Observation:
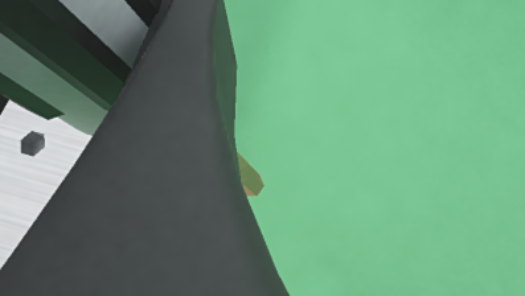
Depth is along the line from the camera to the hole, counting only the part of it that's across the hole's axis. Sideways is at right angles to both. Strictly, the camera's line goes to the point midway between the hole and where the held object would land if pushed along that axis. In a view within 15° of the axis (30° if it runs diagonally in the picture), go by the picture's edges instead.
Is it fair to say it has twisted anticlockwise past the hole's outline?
Yes

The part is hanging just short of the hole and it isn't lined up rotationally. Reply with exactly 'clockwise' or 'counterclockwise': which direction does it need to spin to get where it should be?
clockwise

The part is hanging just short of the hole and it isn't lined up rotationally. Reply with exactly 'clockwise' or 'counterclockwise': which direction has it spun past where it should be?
counterclockwise

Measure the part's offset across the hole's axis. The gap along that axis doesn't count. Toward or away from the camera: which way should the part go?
Away from the camera

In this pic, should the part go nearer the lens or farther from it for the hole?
Farther
